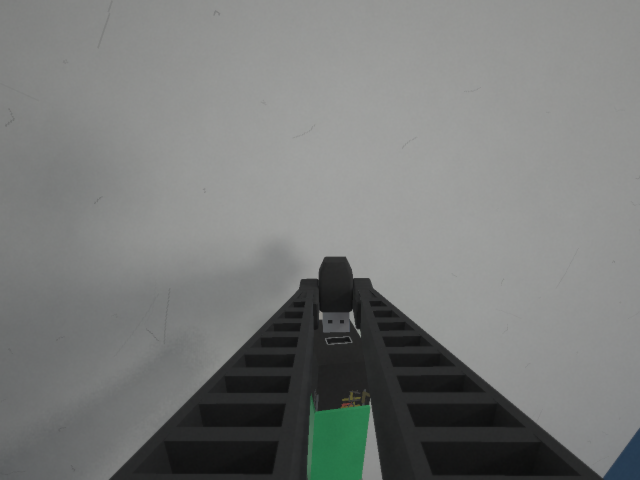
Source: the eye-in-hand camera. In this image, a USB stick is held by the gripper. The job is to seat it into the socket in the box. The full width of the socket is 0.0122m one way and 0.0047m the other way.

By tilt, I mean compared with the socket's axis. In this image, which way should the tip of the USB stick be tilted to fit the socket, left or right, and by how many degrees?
Left, 4 degrees
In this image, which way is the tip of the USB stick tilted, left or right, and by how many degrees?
Right, 4 degrees
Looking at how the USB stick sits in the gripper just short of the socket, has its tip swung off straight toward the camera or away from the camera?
Its tip has swung 5° away from the camera.
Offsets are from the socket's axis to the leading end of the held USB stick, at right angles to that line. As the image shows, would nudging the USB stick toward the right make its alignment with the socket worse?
No
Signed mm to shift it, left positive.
-1.7 mm
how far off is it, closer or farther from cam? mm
closer, 10.4 mm
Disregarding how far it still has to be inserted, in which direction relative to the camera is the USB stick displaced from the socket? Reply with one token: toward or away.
toward
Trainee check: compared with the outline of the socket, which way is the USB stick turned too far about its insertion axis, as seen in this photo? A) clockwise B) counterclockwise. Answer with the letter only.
A
